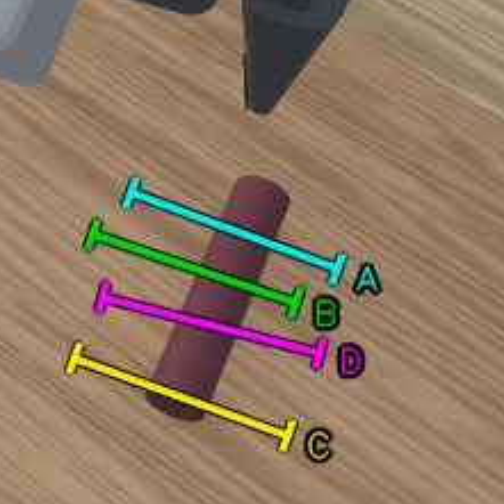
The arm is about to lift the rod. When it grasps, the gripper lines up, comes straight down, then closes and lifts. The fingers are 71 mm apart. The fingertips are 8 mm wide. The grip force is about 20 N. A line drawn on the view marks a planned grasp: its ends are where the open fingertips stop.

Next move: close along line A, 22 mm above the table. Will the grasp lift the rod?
No
